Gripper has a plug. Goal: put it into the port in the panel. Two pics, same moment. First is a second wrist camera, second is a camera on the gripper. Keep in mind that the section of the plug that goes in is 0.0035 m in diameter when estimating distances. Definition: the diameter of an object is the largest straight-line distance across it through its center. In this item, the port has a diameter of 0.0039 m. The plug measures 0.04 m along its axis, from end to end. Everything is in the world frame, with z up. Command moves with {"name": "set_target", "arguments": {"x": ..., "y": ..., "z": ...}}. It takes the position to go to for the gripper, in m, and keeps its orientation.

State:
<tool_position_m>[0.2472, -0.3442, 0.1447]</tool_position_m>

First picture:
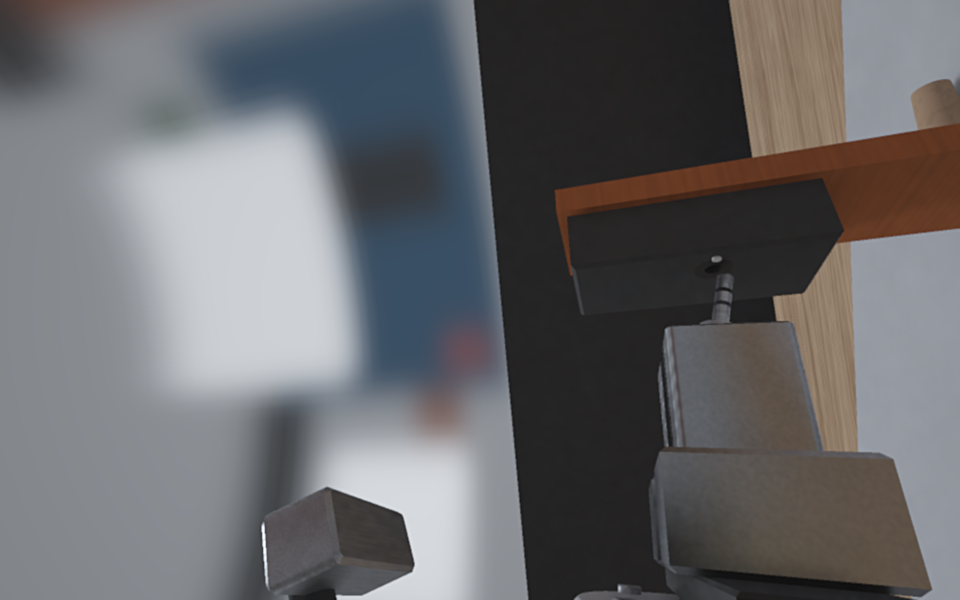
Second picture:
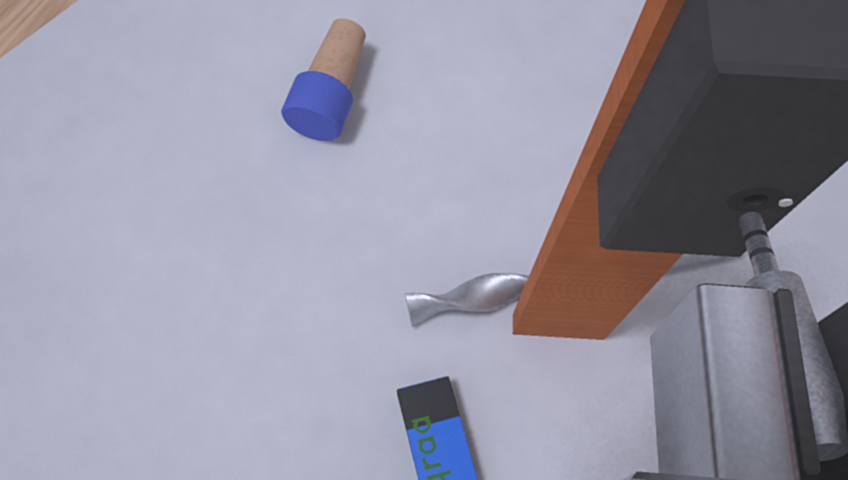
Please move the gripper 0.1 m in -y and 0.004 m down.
{"name": "set_target", "arguments": {"x": 0.2472, "y": -0.4442, "z": 0.1407}}
